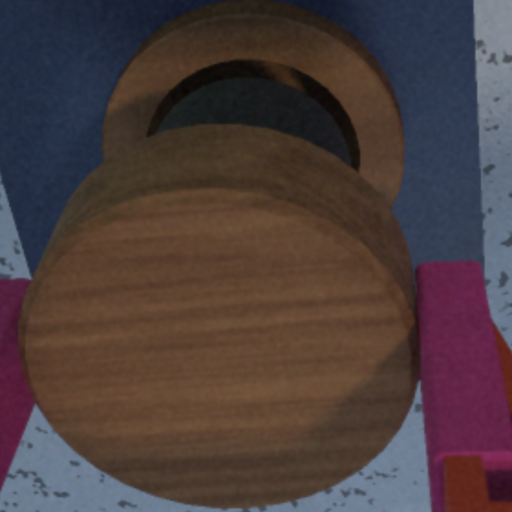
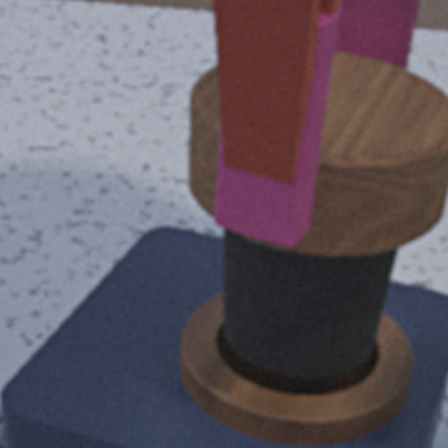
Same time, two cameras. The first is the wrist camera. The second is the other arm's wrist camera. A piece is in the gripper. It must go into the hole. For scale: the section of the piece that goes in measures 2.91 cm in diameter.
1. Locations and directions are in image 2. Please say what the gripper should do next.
It's lined up and straight, so slide it straight in.
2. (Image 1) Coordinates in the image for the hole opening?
[252, 159]
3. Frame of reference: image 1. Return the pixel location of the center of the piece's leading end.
[250, 169]
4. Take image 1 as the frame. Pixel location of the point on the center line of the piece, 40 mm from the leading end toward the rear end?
[220, 355]
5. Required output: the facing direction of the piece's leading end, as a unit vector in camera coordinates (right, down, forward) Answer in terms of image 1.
[0.04, -0.51, 0.86]
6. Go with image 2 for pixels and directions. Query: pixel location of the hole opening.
[298, 343]
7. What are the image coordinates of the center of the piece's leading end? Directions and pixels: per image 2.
[299, 330]
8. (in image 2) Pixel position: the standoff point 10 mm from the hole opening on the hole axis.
[304, 296]
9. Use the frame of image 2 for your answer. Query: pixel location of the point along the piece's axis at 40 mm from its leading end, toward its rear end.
[326, 112]
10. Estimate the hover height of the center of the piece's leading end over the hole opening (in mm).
3 mm
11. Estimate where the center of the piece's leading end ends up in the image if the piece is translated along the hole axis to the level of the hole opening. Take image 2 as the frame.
[298, 343]
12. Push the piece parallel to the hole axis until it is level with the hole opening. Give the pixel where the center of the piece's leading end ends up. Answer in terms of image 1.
[252, 159]
